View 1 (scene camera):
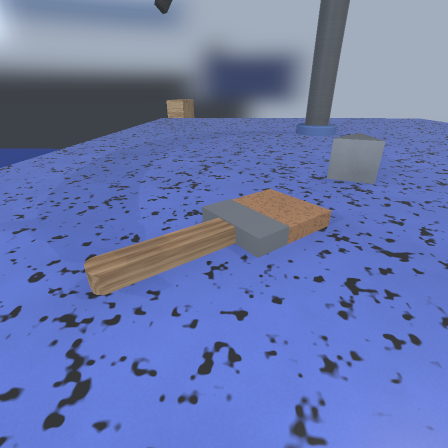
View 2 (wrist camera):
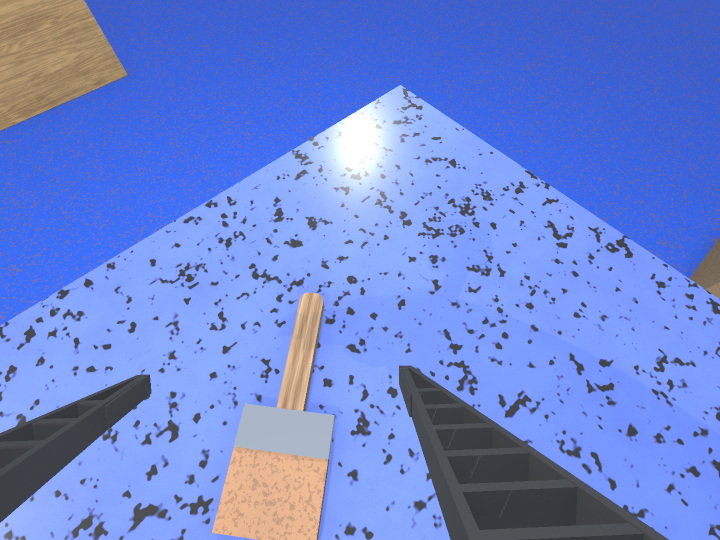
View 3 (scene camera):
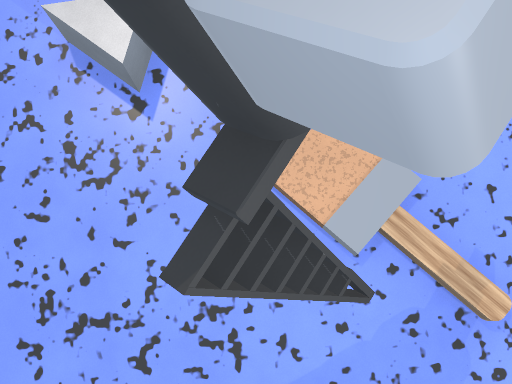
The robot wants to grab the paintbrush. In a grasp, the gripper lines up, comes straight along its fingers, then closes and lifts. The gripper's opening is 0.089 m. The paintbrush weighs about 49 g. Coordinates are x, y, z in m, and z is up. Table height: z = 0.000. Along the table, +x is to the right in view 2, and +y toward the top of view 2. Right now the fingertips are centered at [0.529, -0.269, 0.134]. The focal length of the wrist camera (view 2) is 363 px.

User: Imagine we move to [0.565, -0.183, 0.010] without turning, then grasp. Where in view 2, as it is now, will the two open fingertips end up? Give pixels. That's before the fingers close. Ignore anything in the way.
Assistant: [308, 300] and [422, 297]

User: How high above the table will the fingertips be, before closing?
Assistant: 0.010 m

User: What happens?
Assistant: A finger hits the paintbrush on the way in.

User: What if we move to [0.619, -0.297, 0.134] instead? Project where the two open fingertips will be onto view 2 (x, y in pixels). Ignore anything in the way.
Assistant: [407, 472] and [675, 460]

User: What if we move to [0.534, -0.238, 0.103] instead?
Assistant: [211, 329] and [398, 323]
